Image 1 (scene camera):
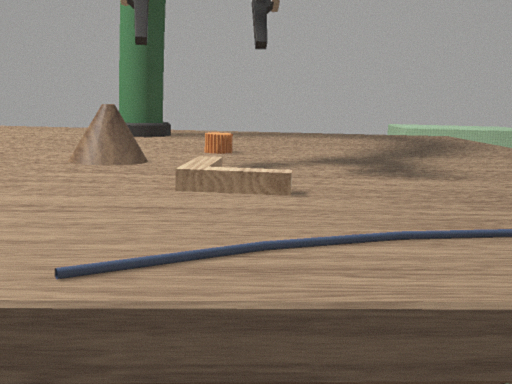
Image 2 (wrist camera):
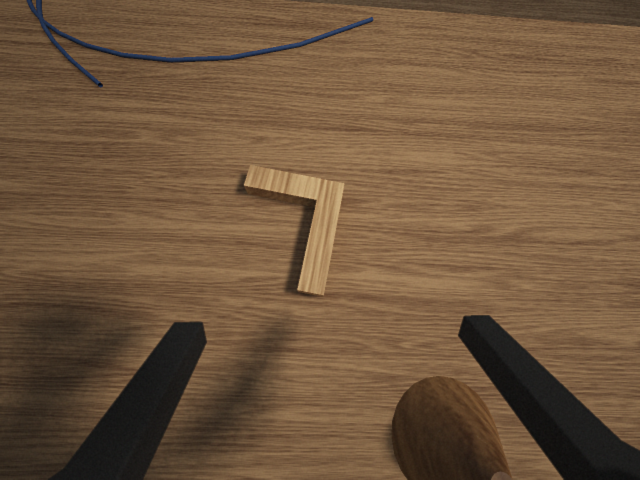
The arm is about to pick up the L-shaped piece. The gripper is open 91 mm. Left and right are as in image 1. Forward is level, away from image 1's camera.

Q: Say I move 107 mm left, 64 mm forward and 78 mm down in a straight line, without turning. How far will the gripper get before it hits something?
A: All the way
